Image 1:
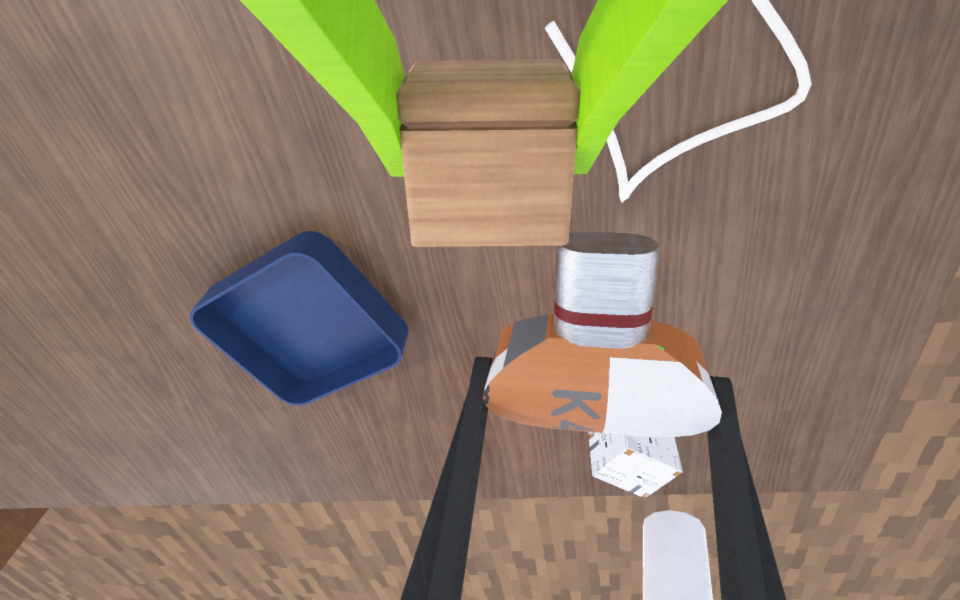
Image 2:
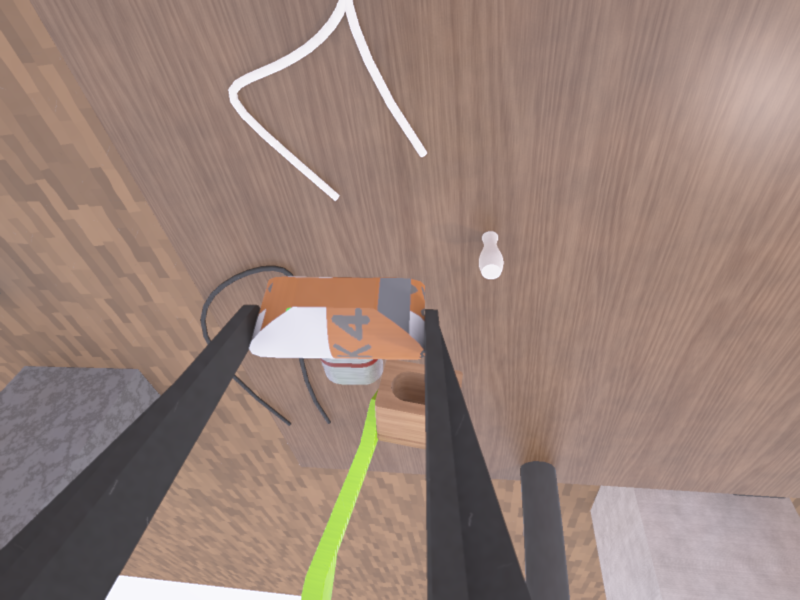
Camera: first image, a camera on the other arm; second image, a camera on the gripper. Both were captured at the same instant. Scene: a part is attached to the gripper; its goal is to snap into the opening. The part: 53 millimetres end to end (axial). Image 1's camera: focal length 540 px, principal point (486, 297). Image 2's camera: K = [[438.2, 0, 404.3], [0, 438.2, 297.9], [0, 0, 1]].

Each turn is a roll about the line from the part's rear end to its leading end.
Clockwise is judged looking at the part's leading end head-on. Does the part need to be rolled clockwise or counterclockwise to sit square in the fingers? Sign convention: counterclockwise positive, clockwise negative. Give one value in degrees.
0
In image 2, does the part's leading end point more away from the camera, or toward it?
Away
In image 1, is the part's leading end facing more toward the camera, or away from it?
Toward
